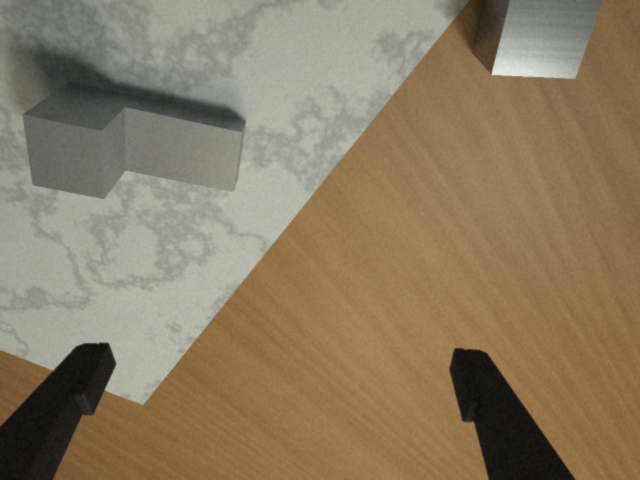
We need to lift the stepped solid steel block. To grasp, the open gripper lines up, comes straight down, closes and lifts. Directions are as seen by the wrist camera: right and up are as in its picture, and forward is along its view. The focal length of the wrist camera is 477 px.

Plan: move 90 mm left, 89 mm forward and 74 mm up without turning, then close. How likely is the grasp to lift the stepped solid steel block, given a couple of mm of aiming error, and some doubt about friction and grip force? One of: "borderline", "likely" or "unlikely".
likely

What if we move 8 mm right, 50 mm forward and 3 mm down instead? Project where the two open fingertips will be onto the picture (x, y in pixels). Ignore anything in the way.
[199, 326] and [435, 329]

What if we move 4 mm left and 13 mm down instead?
[97, 404] and [435, 410]

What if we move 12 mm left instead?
[63, 352] and [400, 357]
